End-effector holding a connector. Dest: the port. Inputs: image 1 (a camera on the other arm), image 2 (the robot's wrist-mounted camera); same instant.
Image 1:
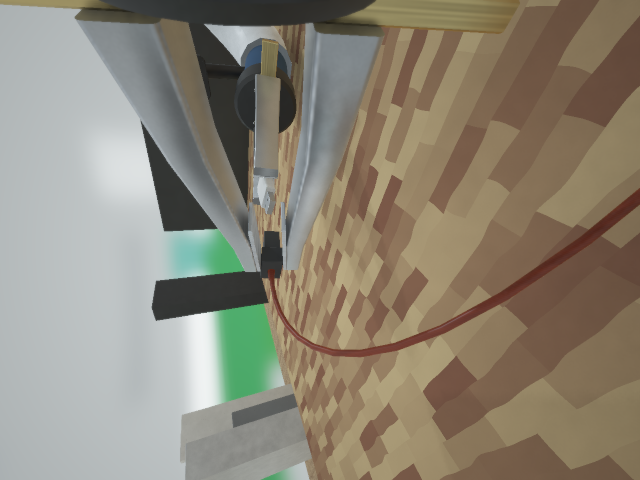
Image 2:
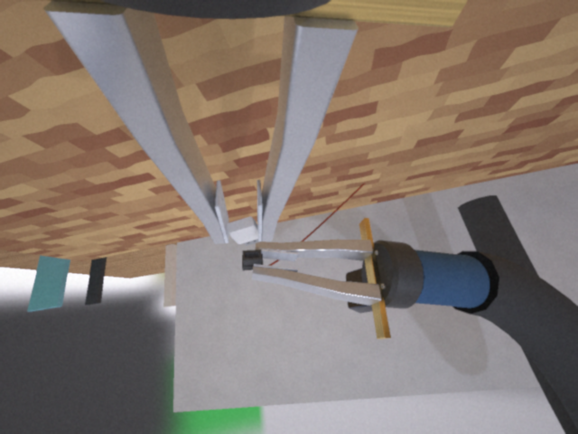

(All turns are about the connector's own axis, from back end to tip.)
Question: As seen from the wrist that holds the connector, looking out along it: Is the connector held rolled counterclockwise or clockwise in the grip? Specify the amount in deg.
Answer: counterclockwise, 12 degrees
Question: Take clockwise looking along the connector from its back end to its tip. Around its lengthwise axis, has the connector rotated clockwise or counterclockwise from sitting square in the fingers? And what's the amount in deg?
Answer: counterclockwise, 12 degrees
